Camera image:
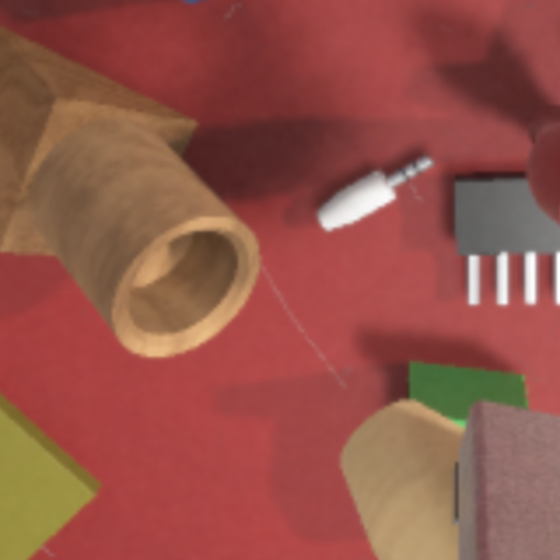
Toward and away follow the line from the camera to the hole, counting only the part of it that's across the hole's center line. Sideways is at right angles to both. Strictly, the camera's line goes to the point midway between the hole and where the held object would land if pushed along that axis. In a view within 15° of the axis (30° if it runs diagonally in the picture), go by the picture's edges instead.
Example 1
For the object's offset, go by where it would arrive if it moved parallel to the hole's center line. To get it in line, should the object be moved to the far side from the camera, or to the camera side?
To the far side from the camera, 22.8 mm.
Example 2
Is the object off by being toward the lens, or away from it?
Toward the lens, 22.8 mm.
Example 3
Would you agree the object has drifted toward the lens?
Yes
